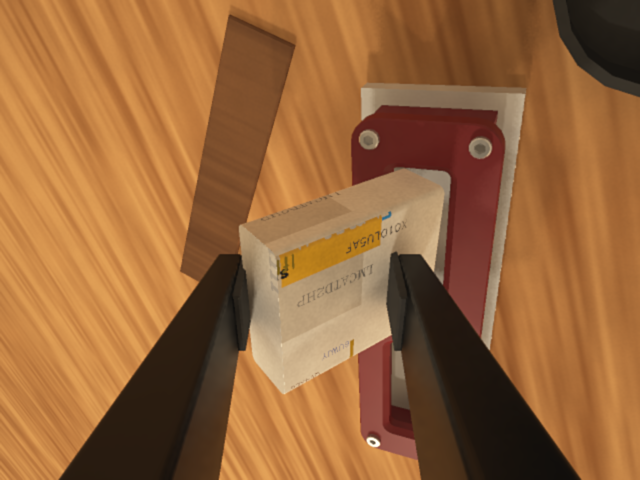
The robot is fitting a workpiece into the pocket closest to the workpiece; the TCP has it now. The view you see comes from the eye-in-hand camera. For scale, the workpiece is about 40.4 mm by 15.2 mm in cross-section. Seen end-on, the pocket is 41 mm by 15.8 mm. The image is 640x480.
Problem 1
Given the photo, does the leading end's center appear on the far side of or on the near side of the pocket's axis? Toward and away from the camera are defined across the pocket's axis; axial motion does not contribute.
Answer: Near side
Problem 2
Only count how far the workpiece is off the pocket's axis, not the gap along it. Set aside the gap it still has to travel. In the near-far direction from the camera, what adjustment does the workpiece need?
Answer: Move it farther from the camera.
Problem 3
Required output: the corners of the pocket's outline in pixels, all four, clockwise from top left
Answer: (389, 169), (449, 175), (440, 303), (388, 293)
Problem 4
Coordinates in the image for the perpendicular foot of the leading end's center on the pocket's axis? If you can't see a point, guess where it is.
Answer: (411, 251)
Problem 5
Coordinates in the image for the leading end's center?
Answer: (414, 245)
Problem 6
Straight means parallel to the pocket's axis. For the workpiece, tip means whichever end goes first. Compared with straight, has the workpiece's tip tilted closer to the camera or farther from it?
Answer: Closer to the camera.
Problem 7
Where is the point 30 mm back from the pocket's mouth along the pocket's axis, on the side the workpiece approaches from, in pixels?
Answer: (388, 302)
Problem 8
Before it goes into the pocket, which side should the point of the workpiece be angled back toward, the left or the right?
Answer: It should be angled back toward the left.
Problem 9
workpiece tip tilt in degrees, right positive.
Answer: 31
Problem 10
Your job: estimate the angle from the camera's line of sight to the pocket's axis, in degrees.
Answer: 33°
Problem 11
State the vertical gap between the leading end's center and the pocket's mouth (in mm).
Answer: 7 mm
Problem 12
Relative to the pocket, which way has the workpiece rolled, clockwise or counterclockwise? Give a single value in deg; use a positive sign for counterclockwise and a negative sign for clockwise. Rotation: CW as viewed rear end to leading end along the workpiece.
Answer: -4
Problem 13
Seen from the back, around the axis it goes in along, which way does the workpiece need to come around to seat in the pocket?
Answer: Counterclockwise
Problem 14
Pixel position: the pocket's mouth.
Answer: (416, 239)
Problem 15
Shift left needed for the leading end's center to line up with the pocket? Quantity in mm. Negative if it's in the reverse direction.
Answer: 0
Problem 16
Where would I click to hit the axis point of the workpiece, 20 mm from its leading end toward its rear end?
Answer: (357, 271)
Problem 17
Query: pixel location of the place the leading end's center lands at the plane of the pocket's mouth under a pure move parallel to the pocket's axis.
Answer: (420, 233)
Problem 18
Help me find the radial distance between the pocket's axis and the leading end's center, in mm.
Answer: 2 mm
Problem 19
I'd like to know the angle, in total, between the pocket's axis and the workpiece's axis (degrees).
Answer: 32°
